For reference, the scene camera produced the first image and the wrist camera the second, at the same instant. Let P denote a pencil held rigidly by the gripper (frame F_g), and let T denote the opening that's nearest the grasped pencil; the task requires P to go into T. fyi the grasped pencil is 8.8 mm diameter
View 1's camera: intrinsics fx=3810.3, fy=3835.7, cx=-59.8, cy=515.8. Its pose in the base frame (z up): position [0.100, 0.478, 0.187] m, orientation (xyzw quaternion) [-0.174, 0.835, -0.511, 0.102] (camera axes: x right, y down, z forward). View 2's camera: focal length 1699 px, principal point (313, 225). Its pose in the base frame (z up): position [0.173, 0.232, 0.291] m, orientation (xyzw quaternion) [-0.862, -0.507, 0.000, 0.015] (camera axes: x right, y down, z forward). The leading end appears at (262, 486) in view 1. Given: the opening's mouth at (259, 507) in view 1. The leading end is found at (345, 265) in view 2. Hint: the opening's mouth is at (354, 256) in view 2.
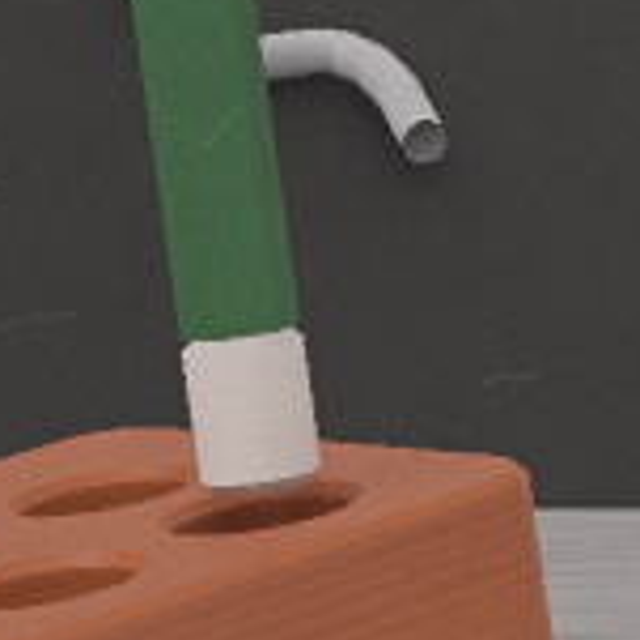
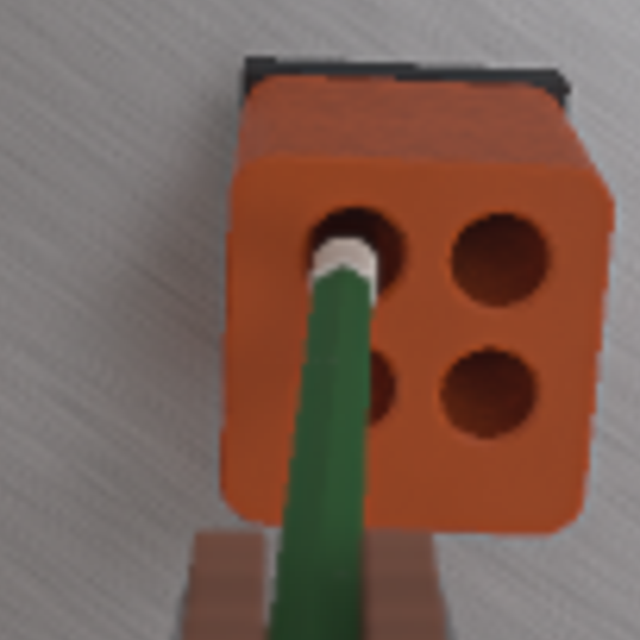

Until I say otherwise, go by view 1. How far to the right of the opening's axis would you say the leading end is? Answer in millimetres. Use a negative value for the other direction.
0
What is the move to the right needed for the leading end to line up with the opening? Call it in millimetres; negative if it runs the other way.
0
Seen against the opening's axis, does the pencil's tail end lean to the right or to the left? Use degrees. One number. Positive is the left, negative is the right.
-1
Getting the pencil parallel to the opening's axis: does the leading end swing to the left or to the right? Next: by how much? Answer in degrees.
right, 1 degree
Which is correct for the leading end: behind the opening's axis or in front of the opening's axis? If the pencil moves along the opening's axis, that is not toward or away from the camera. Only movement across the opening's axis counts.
behind
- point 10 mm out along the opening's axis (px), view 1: (237, 373)
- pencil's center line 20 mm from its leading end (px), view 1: (223, 215)
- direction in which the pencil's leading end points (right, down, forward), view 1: [0.15, 0.98, 0.16]
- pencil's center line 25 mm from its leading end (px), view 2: (339, 335)
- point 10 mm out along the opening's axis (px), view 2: (356, 280)
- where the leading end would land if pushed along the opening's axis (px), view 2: (345, 262)
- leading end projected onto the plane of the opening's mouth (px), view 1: (265, 502)
